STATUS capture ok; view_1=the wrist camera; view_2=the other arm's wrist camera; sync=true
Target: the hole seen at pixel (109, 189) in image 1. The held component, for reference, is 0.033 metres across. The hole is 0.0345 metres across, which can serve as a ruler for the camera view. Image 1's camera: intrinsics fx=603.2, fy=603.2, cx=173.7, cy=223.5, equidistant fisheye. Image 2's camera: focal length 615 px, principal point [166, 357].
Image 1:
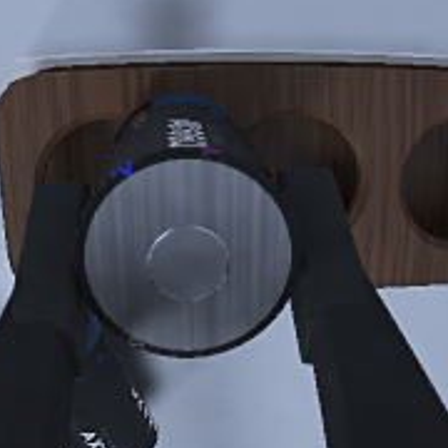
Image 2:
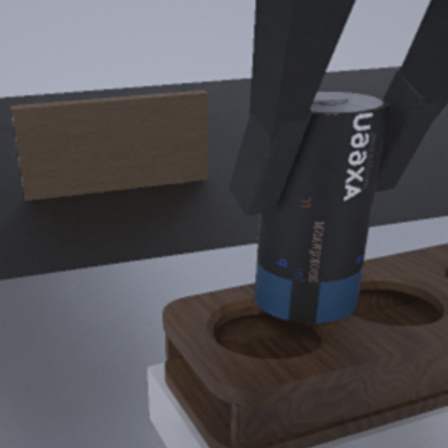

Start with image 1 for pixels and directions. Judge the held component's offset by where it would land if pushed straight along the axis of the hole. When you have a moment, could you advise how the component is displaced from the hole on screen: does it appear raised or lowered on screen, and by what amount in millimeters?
Raised, 7 mm

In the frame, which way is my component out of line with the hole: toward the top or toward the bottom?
top

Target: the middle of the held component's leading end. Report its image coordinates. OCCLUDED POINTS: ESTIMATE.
[179, 162]

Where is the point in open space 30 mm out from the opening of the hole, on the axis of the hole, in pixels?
[94, 230]

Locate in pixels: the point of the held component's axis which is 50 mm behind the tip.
[186, 234]

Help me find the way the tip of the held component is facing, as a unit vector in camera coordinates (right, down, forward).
[-0.01, -0.33, 0.94]

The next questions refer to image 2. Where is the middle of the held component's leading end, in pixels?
[304, 299]

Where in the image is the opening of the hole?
[267, 326]

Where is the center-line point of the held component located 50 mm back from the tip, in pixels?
[322, 142]

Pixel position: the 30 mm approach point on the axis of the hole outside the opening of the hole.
[274, 235]

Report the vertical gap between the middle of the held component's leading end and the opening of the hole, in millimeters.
2 mm

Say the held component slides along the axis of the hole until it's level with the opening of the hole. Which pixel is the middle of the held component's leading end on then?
[304, 305]

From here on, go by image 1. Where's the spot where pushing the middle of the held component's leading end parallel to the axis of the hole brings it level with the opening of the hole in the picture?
[179, 160]

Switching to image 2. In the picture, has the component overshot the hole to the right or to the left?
It has overshot to the right.

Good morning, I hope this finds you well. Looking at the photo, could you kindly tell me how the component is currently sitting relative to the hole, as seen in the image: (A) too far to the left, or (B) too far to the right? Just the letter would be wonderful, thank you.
B
